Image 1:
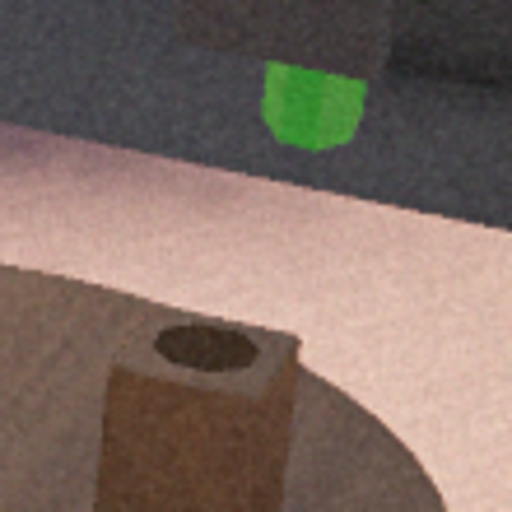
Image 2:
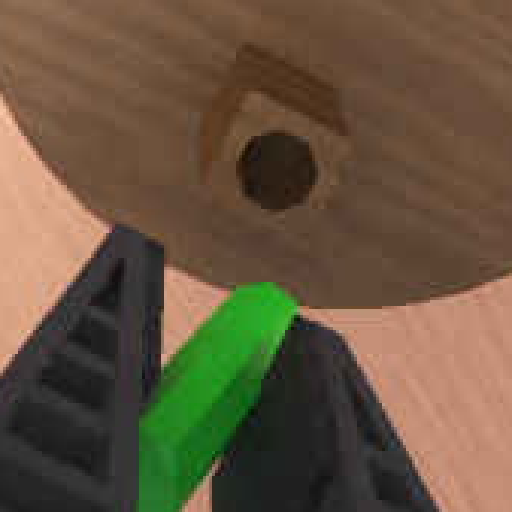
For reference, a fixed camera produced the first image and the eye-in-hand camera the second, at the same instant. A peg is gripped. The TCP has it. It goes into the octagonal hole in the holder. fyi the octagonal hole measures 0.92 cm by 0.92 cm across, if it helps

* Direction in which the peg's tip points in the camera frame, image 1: [0.01, 0.70, 0.71]
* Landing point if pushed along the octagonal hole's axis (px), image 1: [282, 363]
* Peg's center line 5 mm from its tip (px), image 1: [316, 78]
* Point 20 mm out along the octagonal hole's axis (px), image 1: [229, 144]
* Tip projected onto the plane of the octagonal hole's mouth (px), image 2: [253, 224]

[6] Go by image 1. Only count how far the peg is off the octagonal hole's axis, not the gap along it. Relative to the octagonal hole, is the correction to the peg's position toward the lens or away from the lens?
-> Away from the lens

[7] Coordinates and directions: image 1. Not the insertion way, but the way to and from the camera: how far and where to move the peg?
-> 1 mm farther from the camera
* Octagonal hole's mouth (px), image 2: [276, 171]
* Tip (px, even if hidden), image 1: [311, 118]
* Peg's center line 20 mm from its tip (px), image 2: [195, 406]

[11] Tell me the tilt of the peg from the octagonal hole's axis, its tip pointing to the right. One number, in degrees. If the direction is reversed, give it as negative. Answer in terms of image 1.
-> 0.0

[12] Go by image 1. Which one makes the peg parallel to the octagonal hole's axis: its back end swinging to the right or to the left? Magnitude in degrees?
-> 0.0°

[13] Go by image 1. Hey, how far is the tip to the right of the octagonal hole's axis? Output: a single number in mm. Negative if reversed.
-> 7
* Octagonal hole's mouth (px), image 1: [206, 348]

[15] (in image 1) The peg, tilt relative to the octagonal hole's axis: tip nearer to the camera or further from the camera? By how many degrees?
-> 21.6° further

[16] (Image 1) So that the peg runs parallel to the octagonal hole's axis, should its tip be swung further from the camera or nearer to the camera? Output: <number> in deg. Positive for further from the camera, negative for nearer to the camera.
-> -21.6
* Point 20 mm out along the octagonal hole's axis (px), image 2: [289, 244]
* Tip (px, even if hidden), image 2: [264, 323]

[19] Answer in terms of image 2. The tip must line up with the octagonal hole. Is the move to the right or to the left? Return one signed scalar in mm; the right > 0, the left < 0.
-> 4

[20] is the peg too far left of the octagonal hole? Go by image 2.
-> yes
